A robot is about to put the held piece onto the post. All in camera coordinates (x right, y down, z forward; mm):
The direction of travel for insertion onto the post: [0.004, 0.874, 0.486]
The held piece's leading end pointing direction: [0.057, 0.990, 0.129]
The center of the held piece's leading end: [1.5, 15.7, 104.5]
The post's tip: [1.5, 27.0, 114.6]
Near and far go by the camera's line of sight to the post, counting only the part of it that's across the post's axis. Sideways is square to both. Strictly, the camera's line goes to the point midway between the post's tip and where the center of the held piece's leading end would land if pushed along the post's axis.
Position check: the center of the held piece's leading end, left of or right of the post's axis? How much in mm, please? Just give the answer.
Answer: 0.1 mm right
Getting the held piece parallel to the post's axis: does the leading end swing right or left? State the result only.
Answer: left
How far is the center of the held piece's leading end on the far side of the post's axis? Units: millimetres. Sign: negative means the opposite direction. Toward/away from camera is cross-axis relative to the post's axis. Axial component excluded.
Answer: -3.3
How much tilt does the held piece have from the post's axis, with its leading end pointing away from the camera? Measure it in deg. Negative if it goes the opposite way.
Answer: -21.6
